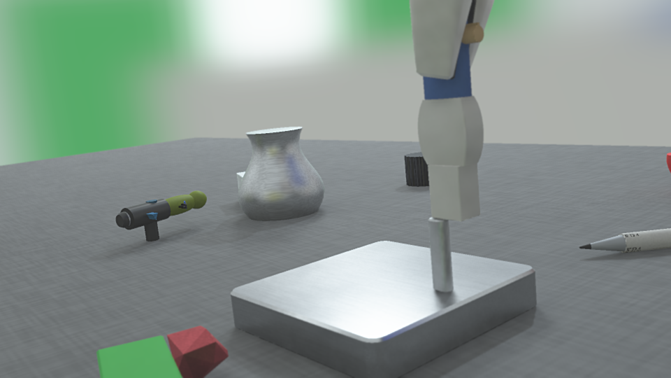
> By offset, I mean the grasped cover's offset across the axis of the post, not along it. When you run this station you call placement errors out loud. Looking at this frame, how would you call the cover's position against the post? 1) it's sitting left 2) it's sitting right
2
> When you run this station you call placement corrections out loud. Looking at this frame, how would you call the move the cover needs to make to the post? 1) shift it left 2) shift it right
1
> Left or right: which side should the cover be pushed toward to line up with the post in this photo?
left
